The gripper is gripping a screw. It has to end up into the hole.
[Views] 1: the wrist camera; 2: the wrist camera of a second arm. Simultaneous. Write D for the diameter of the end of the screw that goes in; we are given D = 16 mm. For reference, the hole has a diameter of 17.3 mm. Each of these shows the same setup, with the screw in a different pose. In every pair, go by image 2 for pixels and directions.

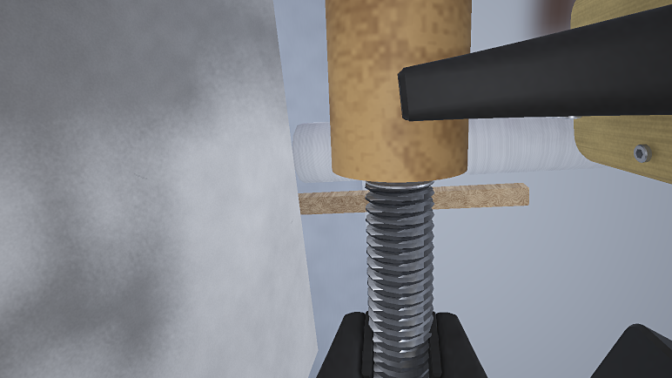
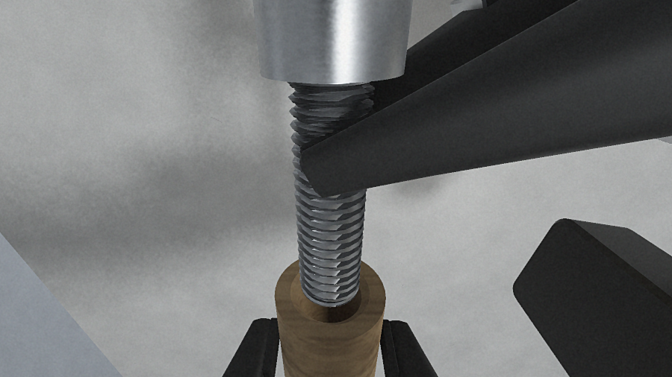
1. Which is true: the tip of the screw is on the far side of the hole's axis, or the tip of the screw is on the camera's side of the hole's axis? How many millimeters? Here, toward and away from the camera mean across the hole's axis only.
0.0 mm

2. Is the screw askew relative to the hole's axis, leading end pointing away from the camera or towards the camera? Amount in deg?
0°

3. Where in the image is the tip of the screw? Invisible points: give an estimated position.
[329, 283]

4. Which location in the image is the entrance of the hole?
[329, 289]

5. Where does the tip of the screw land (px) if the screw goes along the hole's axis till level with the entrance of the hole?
[329, 289]

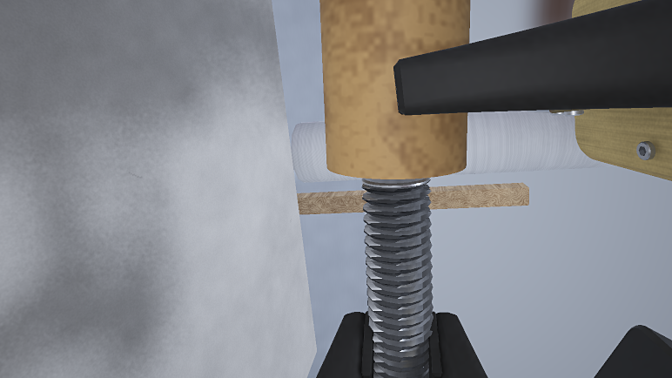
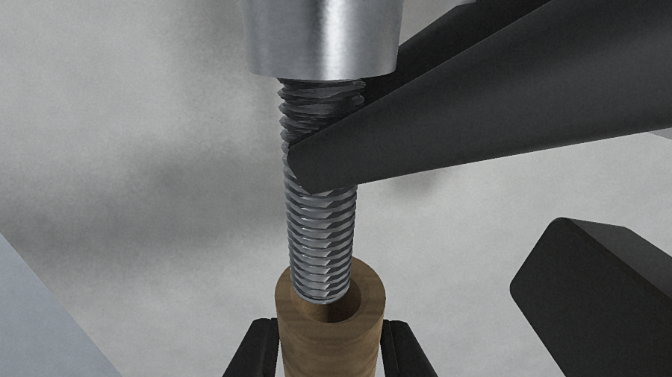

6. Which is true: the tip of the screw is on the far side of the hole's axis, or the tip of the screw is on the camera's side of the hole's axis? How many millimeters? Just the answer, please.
0.1 mm to the far side

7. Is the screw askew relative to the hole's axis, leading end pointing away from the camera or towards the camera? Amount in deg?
1° away

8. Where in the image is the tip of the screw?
[320, 280]

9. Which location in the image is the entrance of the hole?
[329, 289]

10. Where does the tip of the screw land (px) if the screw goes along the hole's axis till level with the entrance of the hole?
[320, 289]
